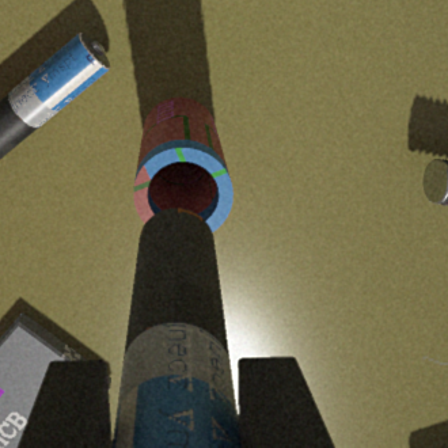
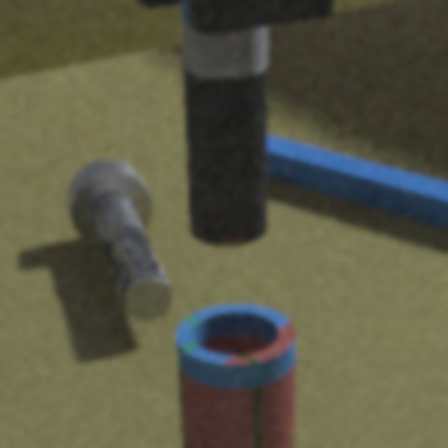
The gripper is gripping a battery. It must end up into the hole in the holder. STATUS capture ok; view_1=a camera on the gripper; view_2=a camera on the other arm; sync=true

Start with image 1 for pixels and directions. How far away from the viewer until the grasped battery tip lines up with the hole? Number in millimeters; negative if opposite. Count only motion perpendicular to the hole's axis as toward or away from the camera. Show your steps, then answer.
Image 1: leading end at [176, 241], hole at [183, 195]
Image 2: leading end at [228, 231], hole at [235, 333]
Let g be the gap along the axis, d the offset away from image 1's camera, and s the offset to the right in image 1
s ≈ -1.3 mm
In image 1 it looks 6.2 mm out along the axis: 0.44 g + 0.9 d + 0.01 s = 6.2
In image 2 it looks 13.7 mm out along the axis: 0.86 g + 0.23 d + 0.45 s = 13.7
Solving: g = 17.0 mm, d = -1.4 mm
=> 1.4
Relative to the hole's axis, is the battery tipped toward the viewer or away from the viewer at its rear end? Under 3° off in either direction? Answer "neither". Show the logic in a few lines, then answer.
Leading end at [176, 241]
30 mm back along its center line: [177, 444]
If it were straight, that would be at [181, 445]
The difference has a component of 0.2 px toward the viewer
At about 10.51 px/mm, that's 0.2 / 10.51 = 0.0 mm
Its rear end leans asin(0.0 / 30) = 0° that way
=> neither
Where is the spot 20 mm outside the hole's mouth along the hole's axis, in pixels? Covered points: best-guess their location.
[186, 263]
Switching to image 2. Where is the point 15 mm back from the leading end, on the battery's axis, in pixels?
[226, 123]
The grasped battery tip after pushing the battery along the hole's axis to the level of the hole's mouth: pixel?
[231, 339]
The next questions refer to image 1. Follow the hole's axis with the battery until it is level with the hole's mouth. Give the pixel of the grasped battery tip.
[175, 187]
